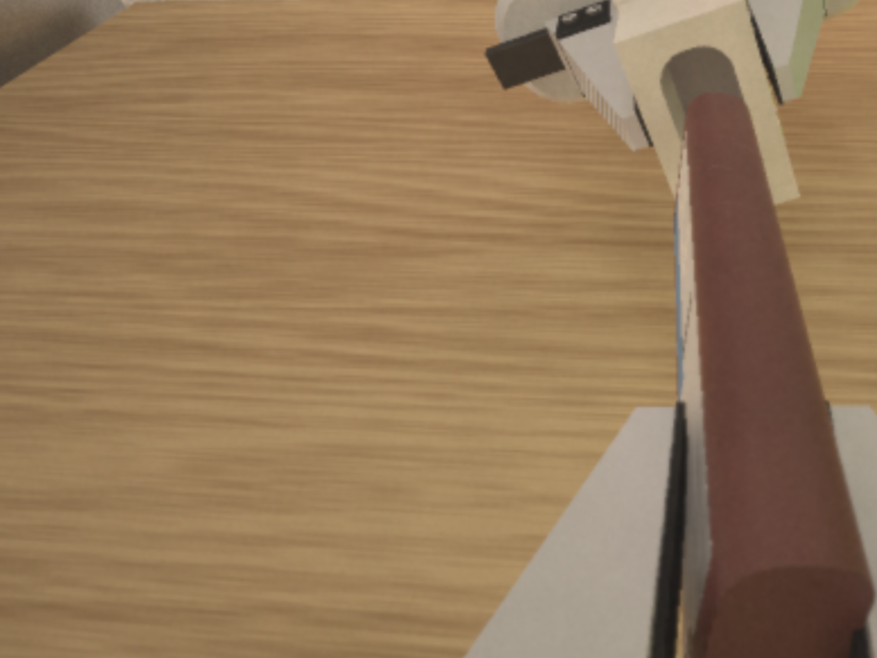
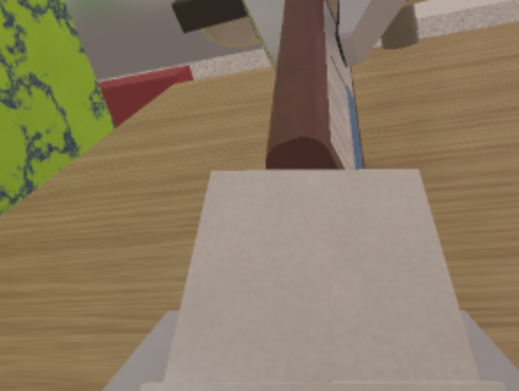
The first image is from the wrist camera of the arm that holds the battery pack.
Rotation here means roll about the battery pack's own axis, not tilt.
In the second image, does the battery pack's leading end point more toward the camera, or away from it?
toward
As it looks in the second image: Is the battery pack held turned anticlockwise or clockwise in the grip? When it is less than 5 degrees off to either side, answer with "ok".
anticlockwise
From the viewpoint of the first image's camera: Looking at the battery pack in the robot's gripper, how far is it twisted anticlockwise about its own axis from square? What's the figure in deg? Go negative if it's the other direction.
-9
